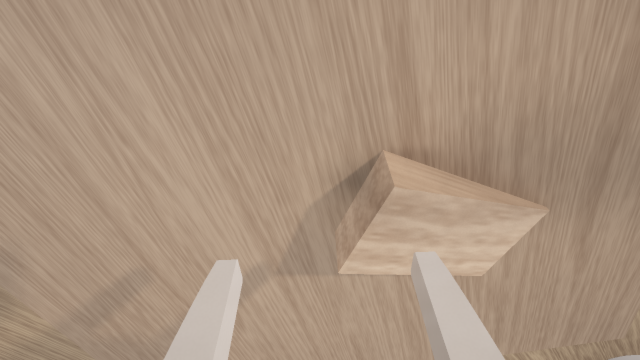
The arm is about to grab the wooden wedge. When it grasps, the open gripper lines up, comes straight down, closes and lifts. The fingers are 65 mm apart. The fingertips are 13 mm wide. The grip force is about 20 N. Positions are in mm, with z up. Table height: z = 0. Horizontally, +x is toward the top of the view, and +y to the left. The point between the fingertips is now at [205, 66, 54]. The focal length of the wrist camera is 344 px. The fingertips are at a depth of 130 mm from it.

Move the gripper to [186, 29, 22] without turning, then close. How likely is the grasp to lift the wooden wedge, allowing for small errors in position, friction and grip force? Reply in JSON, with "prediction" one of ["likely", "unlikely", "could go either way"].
{"prediction": "unlikely"}
